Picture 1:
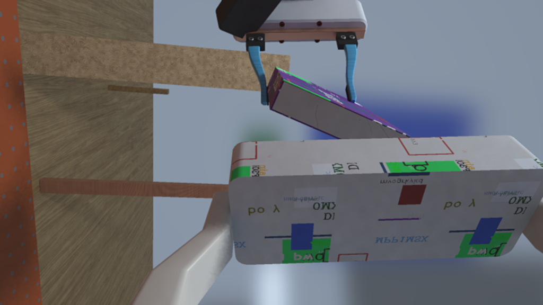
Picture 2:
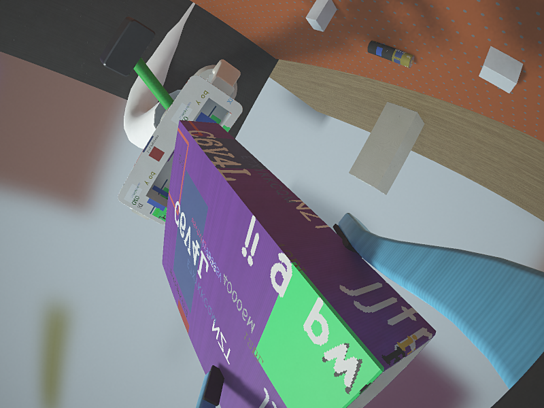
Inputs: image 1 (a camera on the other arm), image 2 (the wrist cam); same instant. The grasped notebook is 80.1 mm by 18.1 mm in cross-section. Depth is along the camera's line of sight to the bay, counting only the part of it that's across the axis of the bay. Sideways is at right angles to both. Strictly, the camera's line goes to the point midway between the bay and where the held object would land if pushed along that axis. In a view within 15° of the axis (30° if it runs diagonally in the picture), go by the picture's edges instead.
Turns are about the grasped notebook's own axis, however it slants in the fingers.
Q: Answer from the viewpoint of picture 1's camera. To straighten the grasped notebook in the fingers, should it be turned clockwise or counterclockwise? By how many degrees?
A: Counterclockwise, 25 degrees
